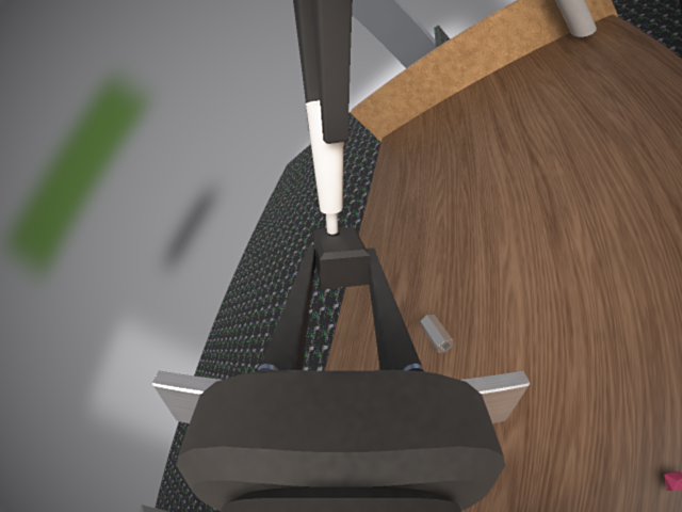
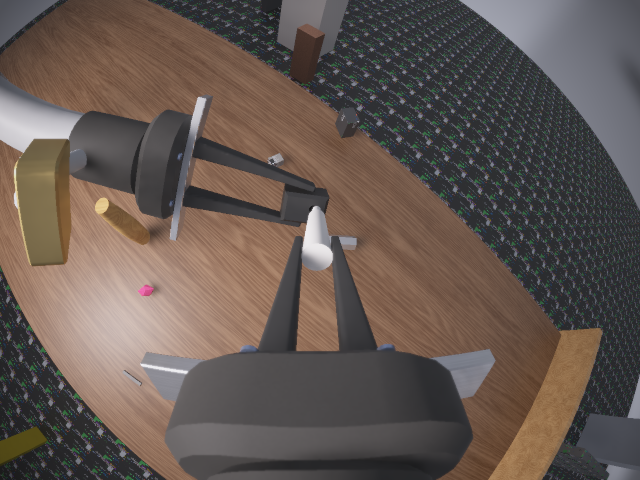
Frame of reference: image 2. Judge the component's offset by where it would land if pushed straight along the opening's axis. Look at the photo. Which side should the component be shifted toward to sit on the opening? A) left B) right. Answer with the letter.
A
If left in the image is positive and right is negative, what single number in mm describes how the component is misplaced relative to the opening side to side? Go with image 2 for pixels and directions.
-2 mm
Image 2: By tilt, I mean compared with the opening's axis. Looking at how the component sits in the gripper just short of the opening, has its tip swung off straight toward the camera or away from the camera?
Its tip has swung 6° away from the camera.
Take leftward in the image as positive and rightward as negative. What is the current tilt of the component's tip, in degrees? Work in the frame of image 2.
-5°
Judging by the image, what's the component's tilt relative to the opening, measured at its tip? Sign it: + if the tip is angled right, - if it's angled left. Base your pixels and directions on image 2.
5°
